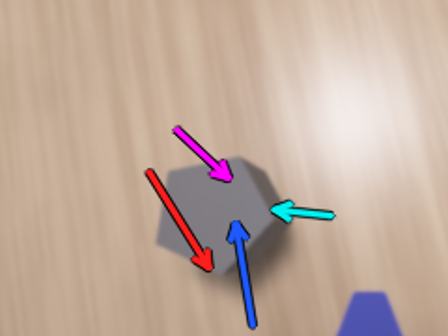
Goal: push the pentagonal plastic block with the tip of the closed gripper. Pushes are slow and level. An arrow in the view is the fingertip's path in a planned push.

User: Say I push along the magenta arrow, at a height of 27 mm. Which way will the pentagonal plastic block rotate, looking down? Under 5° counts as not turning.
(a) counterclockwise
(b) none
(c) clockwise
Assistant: c
